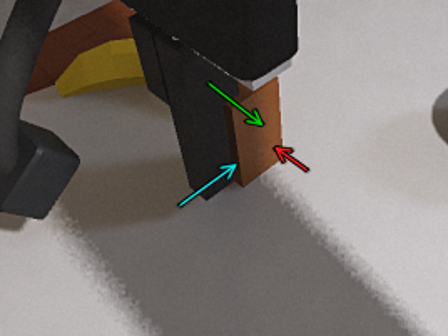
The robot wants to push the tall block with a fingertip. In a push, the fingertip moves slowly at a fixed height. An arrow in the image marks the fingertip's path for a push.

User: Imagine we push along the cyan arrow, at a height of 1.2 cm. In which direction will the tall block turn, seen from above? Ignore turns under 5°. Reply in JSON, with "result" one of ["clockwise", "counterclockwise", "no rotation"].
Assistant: {"result": "no rotation"}
